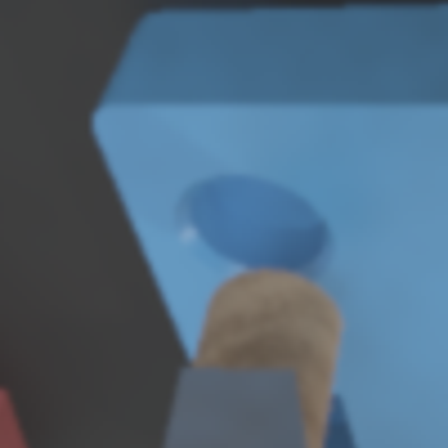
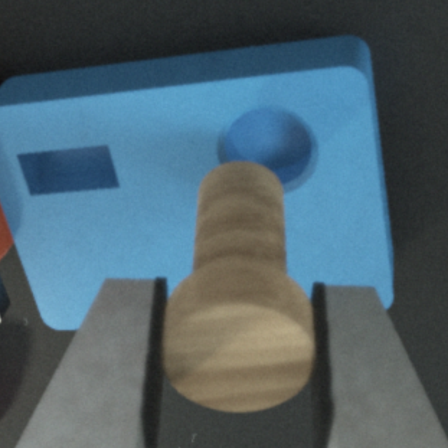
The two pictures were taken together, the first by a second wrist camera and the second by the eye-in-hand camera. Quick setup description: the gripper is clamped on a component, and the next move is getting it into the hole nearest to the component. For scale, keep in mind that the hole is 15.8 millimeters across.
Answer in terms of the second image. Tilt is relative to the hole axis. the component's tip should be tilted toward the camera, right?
no
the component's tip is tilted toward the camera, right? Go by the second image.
yes
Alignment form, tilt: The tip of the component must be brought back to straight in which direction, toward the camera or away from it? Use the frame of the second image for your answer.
The tip must be brought back 4.4° away from the camera.
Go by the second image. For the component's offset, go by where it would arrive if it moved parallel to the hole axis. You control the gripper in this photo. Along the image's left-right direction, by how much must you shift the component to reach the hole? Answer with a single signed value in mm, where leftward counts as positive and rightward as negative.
-2 mm
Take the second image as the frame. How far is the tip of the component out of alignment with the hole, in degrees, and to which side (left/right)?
8.6 degrees, left
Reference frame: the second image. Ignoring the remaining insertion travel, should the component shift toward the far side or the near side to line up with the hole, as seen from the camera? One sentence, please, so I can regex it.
It should shift toward the near side.
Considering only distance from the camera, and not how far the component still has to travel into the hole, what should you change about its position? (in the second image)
Move it closer to the camera
